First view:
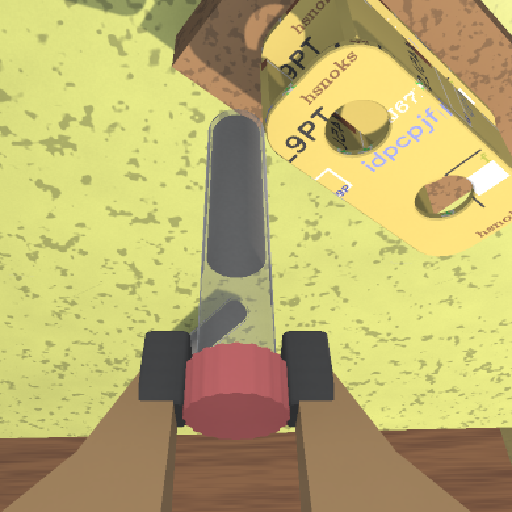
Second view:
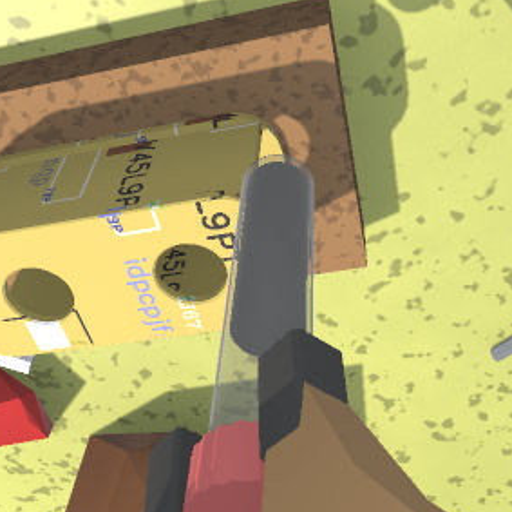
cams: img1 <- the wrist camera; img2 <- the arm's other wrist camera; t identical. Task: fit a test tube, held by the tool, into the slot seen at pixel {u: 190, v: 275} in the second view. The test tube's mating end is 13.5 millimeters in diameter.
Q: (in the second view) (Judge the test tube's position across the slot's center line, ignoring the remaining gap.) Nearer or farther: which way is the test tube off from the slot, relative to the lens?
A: Nearer

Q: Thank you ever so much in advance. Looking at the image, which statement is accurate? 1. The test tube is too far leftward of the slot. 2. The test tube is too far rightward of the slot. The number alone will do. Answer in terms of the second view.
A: 2

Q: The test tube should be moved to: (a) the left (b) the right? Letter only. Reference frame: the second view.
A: a

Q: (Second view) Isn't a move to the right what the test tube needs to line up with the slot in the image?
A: No
